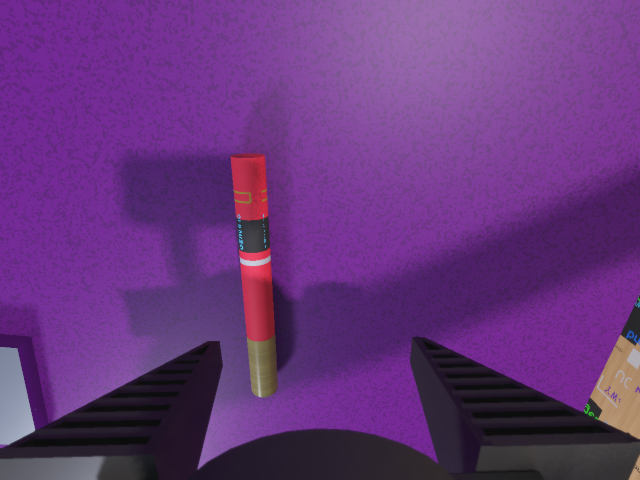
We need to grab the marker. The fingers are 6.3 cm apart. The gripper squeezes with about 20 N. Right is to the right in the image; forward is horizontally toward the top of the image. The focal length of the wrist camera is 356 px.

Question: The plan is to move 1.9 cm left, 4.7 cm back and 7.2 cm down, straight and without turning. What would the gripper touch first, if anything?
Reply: Nothing
